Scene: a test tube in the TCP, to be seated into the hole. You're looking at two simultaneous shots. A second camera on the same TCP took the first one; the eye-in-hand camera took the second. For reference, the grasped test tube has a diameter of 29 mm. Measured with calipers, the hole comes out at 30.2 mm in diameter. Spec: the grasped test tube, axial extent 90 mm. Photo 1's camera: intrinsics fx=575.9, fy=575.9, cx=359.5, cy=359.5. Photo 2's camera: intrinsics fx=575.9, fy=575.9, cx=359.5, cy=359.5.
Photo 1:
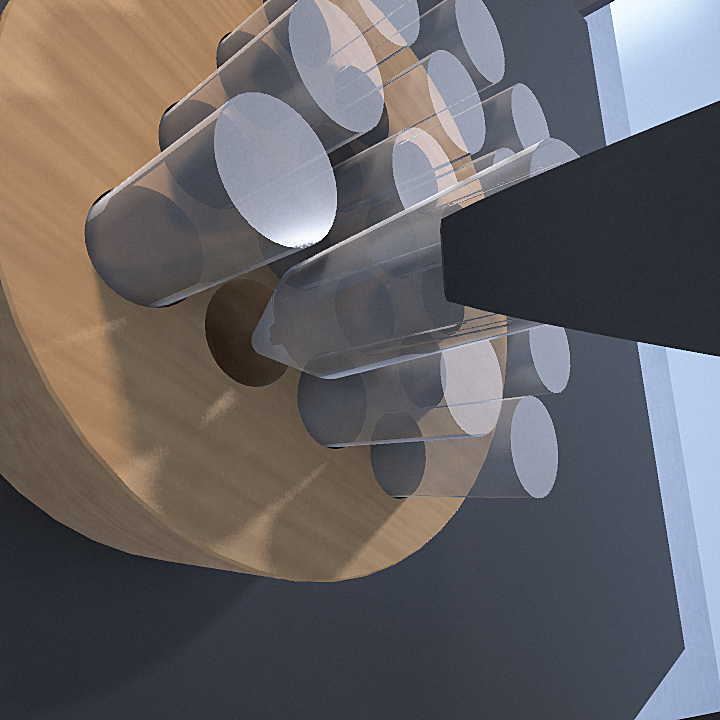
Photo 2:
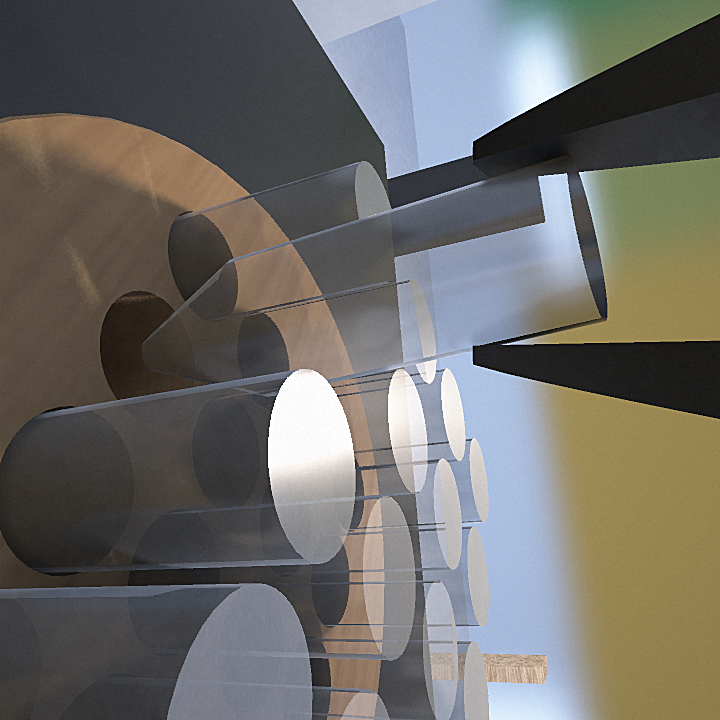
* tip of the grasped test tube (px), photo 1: (262, 342)
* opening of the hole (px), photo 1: (252, 332)
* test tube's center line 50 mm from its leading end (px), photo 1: (395, 292)
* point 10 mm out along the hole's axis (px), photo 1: (275, 325)
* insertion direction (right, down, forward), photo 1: [-0.73, 0.15, 0.66]
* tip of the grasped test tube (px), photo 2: (152, 355)
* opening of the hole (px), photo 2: (152, 356)
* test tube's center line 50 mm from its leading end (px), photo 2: (365, 298)
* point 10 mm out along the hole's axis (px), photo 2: (188, 349)
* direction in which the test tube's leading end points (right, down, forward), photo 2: [-0.93, 0.22, 0.30]
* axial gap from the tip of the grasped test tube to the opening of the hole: 2.9 mm
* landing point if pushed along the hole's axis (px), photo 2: (142, 357)
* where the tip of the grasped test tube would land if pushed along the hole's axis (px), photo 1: (256, 344)
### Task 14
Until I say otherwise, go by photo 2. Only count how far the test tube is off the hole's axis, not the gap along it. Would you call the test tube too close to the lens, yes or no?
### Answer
Yes
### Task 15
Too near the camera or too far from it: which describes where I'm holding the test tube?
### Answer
Too near the camera.
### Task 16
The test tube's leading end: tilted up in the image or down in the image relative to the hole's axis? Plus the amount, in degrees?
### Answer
down, 3°
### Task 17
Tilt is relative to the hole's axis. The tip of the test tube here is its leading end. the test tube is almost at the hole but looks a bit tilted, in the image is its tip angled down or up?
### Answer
its tip is angled down.
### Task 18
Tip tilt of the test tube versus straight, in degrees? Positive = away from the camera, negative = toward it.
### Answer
-3°
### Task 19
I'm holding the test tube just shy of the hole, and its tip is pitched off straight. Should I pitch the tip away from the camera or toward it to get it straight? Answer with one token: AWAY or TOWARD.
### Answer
AWAY
